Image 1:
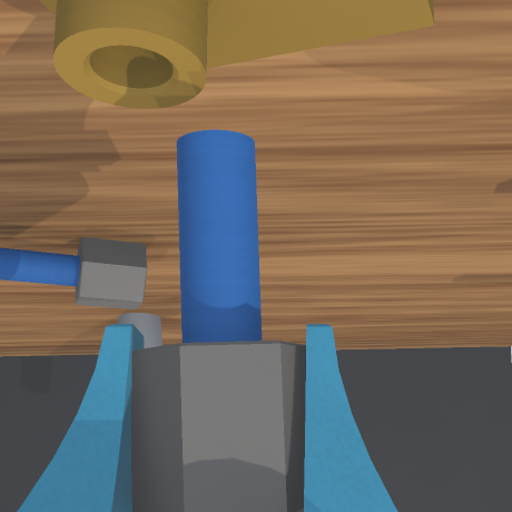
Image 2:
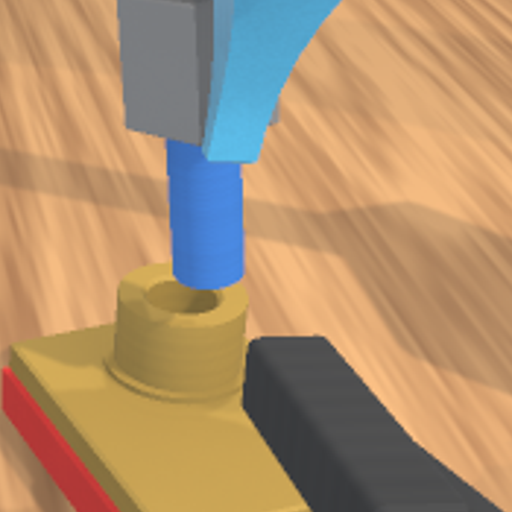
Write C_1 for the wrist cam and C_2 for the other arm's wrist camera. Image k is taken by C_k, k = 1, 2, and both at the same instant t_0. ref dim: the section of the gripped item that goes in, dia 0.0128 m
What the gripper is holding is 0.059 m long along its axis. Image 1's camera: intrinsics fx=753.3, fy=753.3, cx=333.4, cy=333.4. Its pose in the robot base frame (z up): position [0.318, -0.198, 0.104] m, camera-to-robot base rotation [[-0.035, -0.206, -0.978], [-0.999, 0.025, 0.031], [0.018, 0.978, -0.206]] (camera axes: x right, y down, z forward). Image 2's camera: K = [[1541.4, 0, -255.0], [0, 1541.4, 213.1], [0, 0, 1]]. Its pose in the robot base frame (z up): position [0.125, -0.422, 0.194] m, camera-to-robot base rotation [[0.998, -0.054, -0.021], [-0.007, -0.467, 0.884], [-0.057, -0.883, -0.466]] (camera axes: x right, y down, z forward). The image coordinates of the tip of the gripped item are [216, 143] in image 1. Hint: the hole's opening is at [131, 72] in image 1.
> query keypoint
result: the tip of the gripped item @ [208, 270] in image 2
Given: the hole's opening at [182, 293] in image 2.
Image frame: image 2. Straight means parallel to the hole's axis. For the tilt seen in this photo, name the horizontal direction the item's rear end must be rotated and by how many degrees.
Right, 6°
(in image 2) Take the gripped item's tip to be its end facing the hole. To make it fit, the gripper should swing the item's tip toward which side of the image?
Left
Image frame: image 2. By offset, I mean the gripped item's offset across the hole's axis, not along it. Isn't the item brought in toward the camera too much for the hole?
Yes
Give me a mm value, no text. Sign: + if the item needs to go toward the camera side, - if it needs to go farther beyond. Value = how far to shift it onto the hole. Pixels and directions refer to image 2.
-13.9
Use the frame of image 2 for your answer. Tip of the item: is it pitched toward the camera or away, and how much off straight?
Away, 3°
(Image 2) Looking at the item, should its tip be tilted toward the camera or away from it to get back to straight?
toward
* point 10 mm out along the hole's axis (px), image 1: [129, 126]
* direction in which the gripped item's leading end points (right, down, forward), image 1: [-0.04, -1.00, 0.09]
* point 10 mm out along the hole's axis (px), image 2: [186, 249]
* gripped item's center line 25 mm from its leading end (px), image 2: [203, 152]
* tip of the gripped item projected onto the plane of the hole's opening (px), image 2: [202, 333]
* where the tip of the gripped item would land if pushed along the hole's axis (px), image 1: [217, 68]
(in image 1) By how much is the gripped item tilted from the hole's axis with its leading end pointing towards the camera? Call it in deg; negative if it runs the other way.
7
